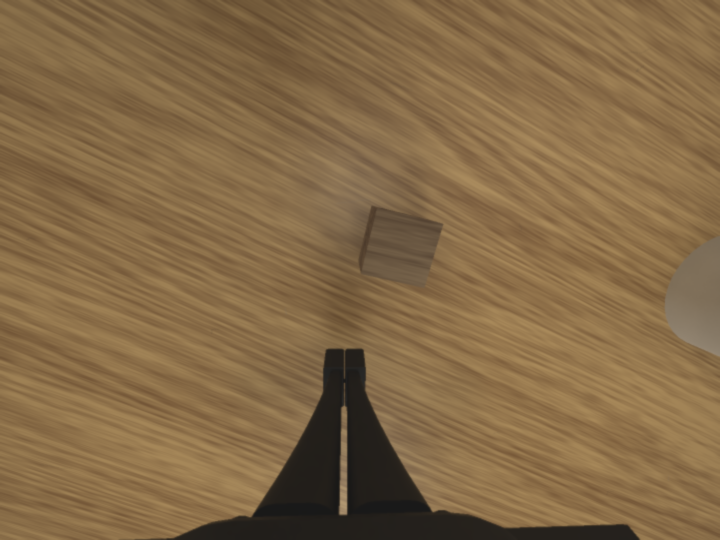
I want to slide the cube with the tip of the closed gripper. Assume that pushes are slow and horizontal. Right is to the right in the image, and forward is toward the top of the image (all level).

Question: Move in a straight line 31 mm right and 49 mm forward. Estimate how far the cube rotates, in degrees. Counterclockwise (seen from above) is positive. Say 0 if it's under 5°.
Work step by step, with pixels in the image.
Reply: The push goes from (344, 366) to (421, 255).
In the image, it goes mostly up.
The center of mass is at (396, 244).
The push's line passes right of the center of mass.
Pushing up, right of the center of mass, turns it counterclockwise.
Answer: 28
